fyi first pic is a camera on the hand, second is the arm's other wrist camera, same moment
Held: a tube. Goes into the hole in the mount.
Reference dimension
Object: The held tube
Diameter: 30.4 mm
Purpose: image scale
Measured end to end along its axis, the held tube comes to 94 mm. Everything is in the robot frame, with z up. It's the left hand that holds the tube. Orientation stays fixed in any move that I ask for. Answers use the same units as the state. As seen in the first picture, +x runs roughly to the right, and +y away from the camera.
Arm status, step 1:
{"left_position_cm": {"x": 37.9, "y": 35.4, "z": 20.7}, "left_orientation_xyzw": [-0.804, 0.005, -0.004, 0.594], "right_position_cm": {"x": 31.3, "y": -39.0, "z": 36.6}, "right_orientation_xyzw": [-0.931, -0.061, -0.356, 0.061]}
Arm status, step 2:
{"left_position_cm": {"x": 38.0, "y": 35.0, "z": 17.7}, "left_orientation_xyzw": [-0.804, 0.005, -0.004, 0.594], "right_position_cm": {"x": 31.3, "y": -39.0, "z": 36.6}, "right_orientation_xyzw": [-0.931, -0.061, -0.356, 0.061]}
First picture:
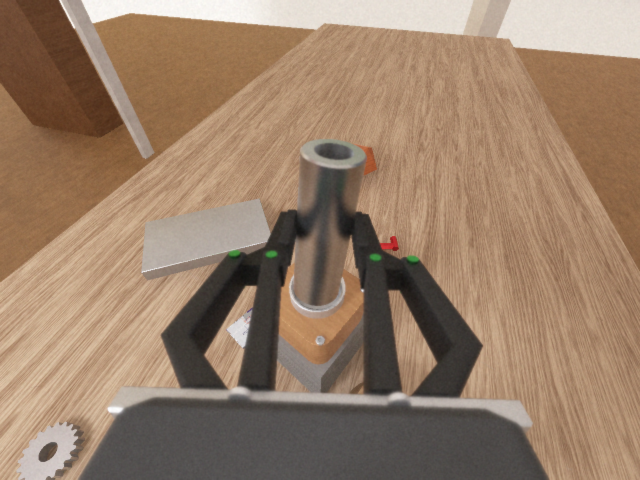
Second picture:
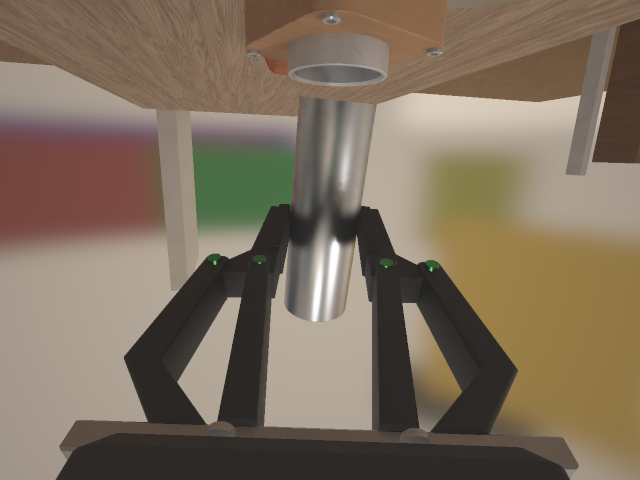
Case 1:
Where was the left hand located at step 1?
{"x": 37.9, "y": 35.4, "z": 20.7}

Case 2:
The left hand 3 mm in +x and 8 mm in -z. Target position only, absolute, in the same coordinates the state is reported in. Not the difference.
{"x": 38.3, "y": 35.0, "z": 16.9}
